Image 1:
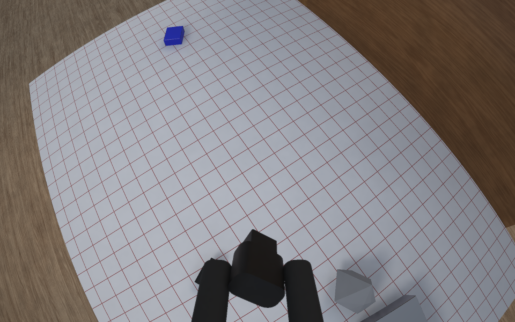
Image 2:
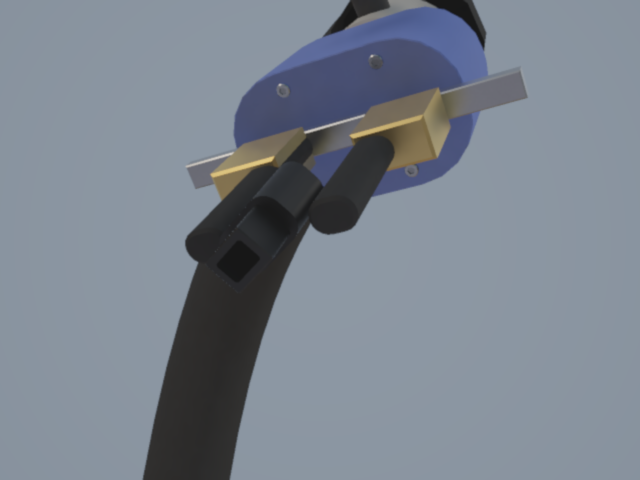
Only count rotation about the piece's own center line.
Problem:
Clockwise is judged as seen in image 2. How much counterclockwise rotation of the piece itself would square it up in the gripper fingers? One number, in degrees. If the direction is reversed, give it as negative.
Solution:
-31
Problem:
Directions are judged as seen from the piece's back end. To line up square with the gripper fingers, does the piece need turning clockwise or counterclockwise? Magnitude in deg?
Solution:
counterclockwise, 31°
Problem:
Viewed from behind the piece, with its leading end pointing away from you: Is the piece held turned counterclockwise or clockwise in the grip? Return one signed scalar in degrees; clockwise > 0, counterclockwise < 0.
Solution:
31
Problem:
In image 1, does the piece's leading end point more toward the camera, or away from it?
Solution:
away
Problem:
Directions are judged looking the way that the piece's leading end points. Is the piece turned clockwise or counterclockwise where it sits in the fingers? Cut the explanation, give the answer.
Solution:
clockwise
